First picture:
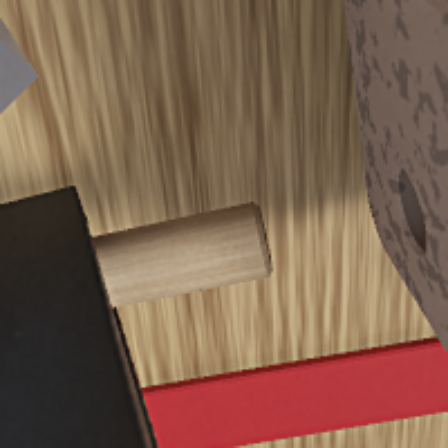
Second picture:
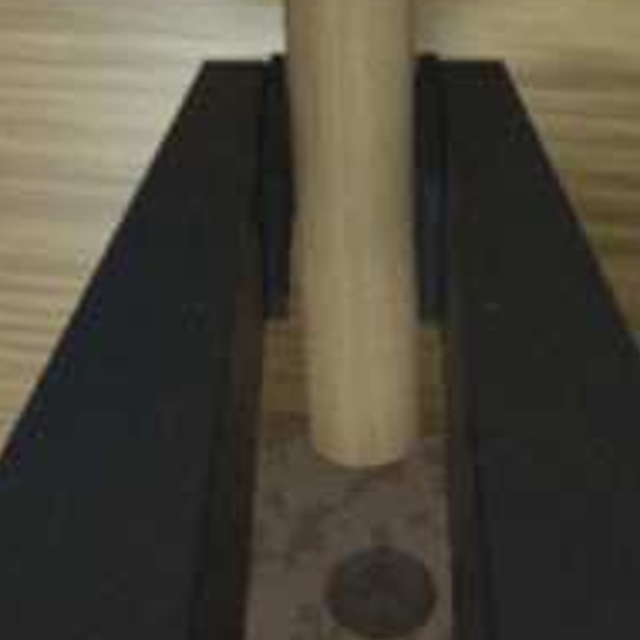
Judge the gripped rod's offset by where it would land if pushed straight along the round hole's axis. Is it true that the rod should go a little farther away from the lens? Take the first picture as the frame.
No
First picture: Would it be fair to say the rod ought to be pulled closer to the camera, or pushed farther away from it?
pulled
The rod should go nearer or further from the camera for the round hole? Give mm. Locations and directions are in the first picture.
Nearer, 5.4 mm.
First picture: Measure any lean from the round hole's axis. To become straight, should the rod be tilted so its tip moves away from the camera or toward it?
It should be tilted so its tip moves away from the camera.
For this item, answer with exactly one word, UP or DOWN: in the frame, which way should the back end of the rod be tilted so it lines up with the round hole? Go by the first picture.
DOWN
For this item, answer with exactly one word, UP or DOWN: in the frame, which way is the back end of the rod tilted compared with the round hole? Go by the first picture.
UP
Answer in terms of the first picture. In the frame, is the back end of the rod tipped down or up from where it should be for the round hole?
up
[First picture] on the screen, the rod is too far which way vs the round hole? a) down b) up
b
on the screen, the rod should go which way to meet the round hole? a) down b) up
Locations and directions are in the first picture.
a
